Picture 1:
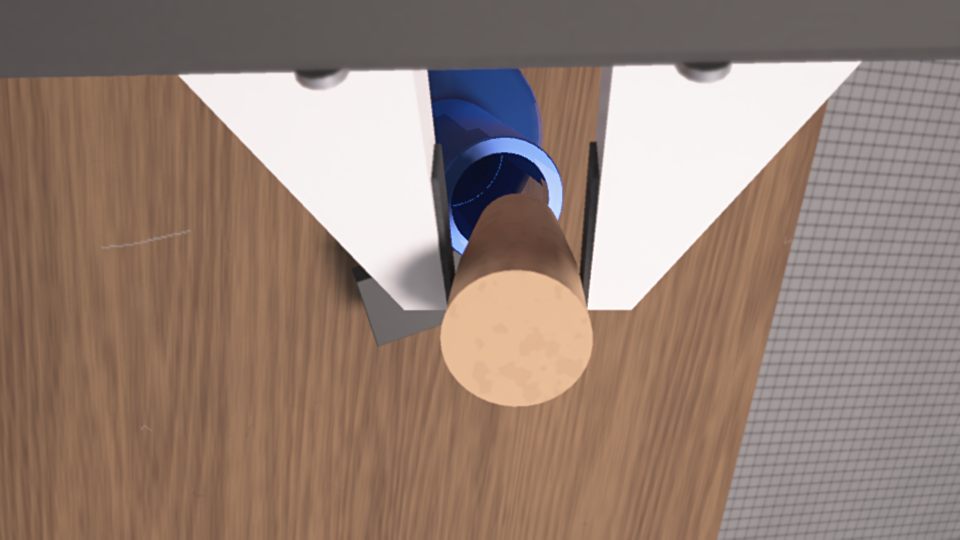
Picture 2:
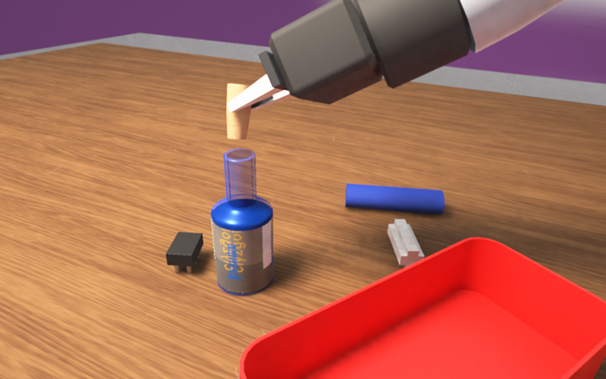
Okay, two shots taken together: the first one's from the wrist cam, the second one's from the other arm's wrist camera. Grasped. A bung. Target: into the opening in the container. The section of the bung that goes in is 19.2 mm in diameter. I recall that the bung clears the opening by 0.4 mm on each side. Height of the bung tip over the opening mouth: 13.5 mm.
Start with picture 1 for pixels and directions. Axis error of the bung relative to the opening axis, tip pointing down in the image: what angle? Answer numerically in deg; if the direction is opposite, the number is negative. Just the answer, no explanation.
-1
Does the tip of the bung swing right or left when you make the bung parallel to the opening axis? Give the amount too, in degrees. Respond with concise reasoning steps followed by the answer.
Tip at [518, 233]
30 mm back along its center line: [516, 301]
If it were straight, that would be at [578, 295]
The difference has a component of 58.8 px left
At about 6.42 px/mm, that's 58.8 / 6.42 = 9.2 mm
Its rear end leans asin(9.2 / 30) = 18° that way, so its tip points right
Final answer: left, 18 degrees
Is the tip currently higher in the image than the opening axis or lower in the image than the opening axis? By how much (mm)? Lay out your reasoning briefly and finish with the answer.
Tip at [518, 233], opening at [500, 202]
Gap along the axis ≈ 13.5 mm
Pushed straight in, it lands at [497, 212]
Its miss has a component of 9.5 px down in the image
Scale that way ≈ 4.91 px/mm
Offset = 9.5 / 4.91 = 1.9 mm
Final answer: lower, 1.9 mm
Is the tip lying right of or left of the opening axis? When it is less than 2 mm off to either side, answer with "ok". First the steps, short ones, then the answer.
Tip at [518, 233], opening at [500, 202]
Gap along the axis ≈ 13.5 mm
Pushed straight in, it lands at [497, 212]
Its miss has a component of 3.5 px left
Scale that way ≈ 4.92 px/mm
Offset = 3.5 / 4.92 = 0.7 mm
Final answer: ok
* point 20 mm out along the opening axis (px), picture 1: [533, 233]
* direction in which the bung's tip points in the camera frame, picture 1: [0.05, -0.38, 0.92]
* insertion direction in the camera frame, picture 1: [-0.26, -0.35, 0.90]
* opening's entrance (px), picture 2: [239, 154]
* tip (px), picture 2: [236, 138]
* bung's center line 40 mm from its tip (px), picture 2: [240, 88]
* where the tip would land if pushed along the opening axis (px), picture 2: [237, 153]
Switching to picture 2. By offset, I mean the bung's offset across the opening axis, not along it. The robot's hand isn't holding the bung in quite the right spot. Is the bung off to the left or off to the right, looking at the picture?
It's off to the left.
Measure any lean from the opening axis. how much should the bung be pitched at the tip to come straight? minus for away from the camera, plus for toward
-17°
